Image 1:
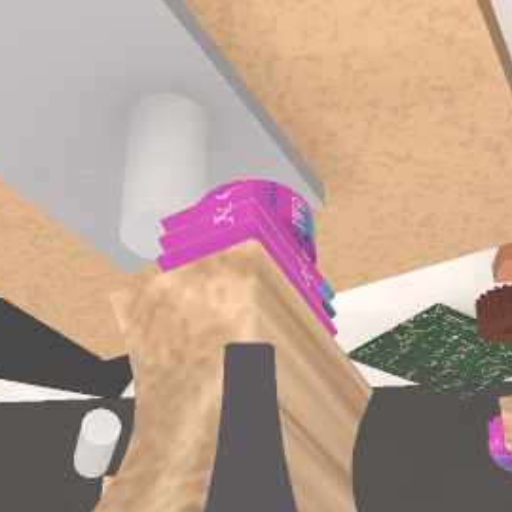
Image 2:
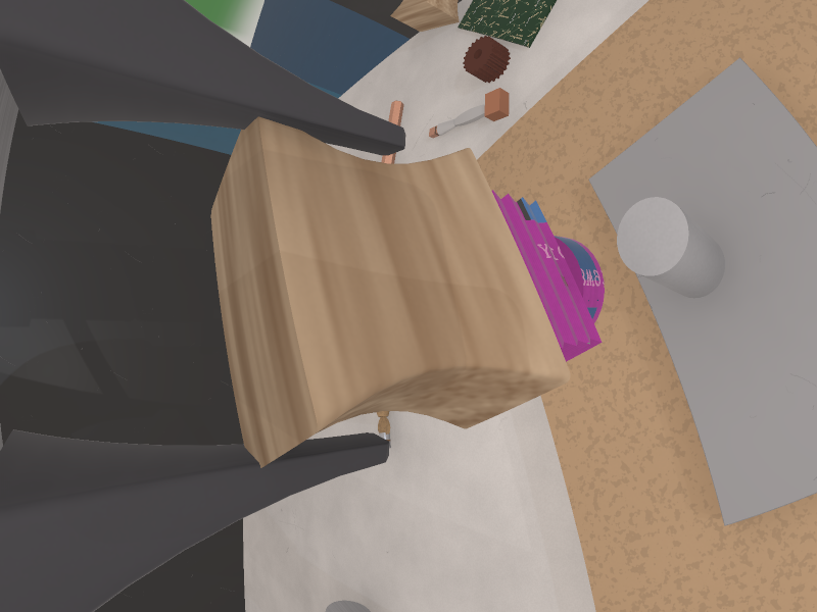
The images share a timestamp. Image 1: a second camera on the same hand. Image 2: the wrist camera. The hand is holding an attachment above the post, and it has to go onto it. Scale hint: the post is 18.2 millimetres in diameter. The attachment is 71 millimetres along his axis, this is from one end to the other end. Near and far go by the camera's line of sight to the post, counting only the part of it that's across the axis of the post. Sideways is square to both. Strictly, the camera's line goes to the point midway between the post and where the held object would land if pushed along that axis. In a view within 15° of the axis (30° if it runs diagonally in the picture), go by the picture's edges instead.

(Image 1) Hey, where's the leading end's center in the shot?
(252, 225)
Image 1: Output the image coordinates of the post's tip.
(162, 236)
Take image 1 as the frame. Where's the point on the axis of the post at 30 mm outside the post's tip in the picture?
(154, 360)
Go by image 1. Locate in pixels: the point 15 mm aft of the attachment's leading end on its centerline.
(252, 283)
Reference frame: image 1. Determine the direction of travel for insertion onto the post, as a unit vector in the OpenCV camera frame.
[0.01, -0.90, 0.43]
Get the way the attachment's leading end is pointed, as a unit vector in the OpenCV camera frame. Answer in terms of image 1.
[0.01, -0.83, 0.56]
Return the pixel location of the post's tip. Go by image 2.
(651, 235)
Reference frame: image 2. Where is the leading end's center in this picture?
(559, 289)
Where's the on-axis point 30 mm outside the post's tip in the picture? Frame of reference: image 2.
(582, 192)
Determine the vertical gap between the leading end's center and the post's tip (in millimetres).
7.1
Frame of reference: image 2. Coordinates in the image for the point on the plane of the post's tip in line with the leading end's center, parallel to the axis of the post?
(575, 294)
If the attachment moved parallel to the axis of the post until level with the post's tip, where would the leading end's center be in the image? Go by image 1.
(253, 196)
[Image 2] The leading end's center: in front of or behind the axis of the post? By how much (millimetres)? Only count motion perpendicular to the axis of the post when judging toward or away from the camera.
13.3 mm behind
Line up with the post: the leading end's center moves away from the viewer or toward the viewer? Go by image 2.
Toward
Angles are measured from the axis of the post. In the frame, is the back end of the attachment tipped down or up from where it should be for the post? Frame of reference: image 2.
down
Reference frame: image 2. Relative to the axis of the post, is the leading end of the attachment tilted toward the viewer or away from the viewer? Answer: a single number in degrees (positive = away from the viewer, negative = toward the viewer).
+3.5
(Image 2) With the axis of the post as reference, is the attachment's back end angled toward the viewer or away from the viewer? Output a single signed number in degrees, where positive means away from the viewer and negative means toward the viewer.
-3.5
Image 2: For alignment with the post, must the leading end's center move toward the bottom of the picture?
No
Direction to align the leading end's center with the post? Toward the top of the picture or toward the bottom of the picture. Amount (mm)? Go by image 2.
19.7 mm up
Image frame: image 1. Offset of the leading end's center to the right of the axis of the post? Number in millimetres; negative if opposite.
+18.6
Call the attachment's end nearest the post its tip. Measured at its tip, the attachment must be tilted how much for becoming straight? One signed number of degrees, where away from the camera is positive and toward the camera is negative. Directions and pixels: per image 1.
-8.5°
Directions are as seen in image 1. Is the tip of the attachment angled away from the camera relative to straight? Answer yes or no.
yes
